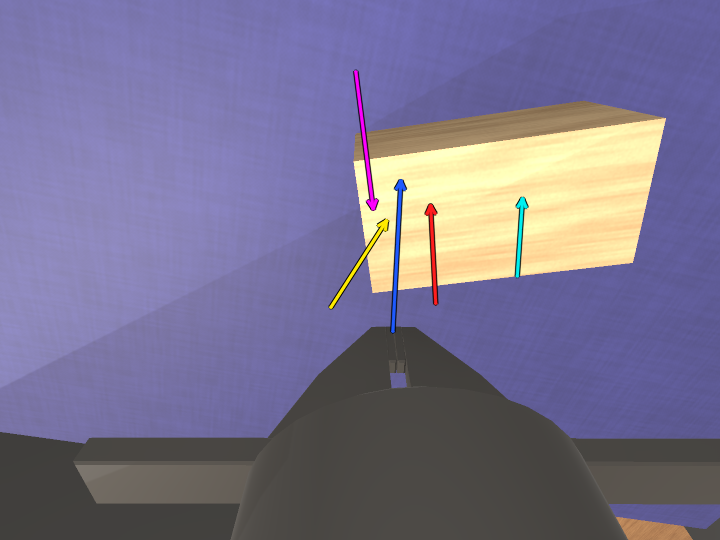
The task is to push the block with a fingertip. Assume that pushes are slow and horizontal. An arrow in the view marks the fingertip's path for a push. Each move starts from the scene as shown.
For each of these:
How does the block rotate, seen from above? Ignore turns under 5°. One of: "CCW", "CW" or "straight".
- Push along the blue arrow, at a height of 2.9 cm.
CW
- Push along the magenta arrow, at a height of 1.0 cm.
CCW
